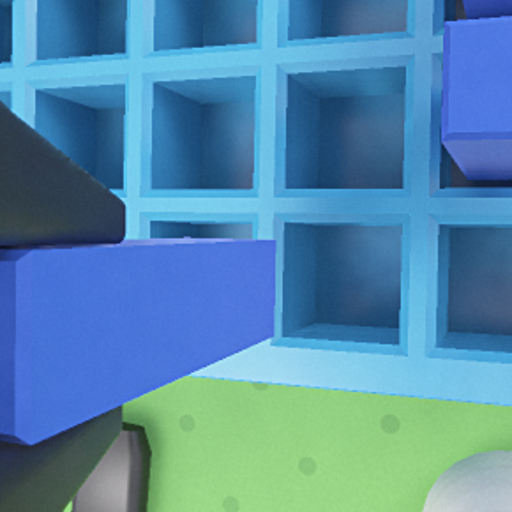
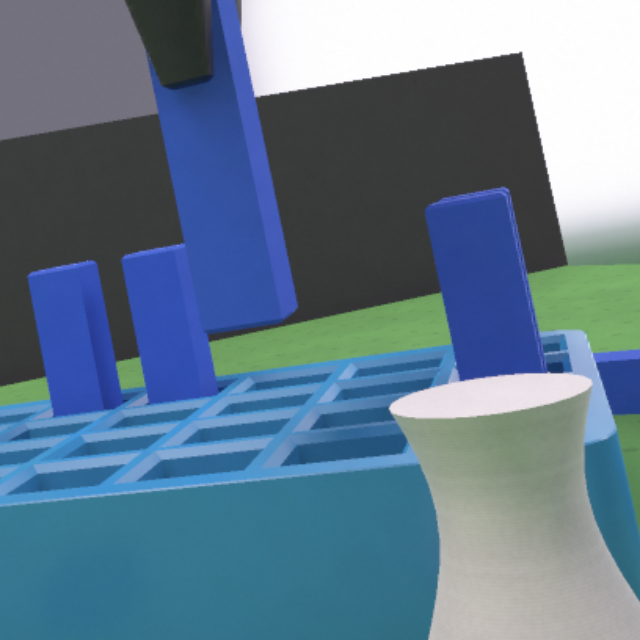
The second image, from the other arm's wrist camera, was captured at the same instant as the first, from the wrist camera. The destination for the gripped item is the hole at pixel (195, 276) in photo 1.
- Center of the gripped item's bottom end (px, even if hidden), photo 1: [231, 285]
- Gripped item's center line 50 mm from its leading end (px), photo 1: [80, 315]
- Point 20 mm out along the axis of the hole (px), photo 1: [155, 280]
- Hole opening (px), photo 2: [196, 459]
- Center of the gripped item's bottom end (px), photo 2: [252, 323]
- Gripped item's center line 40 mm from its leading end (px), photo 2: [212, 127]
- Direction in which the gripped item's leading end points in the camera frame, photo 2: [0.19, 0.98, -0.04]
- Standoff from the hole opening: 25.6 mm
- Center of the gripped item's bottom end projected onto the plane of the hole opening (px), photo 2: [277, 450]
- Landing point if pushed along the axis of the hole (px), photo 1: [273, 279]
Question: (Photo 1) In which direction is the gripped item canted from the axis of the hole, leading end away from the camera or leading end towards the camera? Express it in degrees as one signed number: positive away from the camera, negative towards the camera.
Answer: 0
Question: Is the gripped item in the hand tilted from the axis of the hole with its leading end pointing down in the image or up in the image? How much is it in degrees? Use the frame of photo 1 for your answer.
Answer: Up, 1 degree
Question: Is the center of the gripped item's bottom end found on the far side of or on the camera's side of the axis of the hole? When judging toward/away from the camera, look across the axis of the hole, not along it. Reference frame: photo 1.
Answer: Camera's side
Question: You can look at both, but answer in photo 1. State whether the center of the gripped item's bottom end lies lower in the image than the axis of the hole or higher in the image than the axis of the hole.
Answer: Lower
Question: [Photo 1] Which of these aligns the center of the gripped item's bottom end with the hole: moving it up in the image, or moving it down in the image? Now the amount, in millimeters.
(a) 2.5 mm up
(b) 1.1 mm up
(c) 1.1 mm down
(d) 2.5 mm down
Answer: a
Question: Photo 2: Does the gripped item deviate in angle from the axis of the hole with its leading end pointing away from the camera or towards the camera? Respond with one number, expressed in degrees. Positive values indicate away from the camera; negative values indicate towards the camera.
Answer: 1
